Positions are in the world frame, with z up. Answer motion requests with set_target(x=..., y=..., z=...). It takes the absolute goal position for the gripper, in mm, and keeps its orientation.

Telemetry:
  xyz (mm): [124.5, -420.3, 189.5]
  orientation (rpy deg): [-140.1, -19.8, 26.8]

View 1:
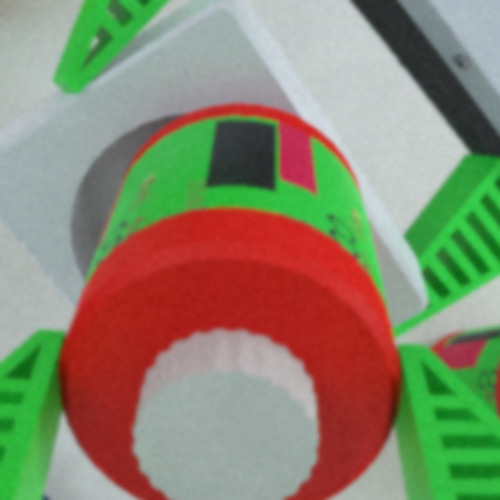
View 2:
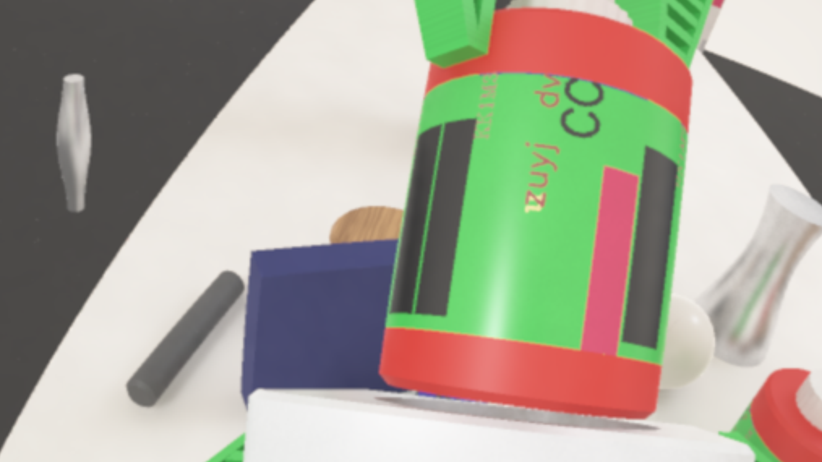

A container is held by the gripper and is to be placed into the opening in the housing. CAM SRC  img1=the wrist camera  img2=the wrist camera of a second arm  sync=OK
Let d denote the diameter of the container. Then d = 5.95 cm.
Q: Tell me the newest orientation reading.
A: [-140.1, -19.8, 26.8]
